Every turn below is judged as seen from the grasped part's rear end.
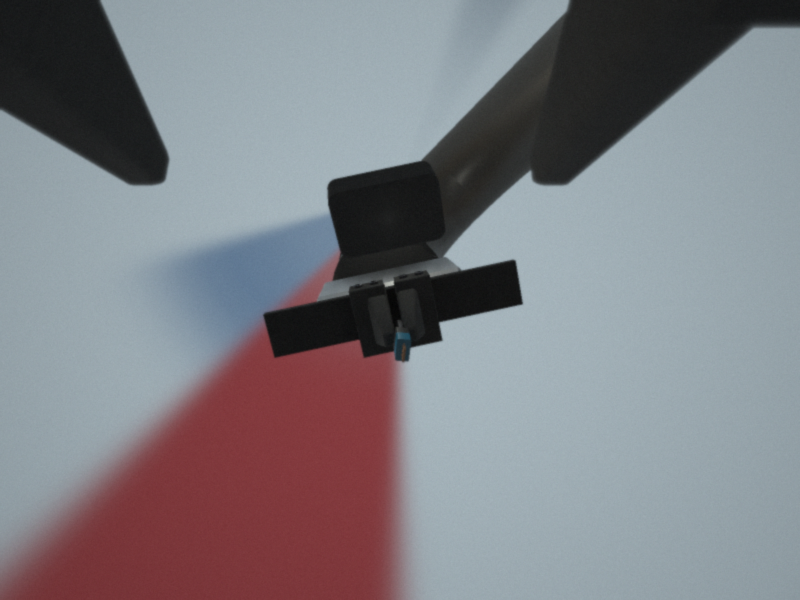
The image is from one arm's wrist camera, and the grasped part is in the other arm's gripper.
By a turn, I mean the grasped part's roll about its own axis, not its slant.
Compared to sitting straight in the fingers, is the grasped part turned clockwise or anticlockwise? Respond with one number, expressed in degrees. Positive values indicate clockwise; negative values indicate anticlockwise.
-18
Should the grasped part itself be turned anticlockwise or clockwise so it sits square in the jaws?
Clockwise
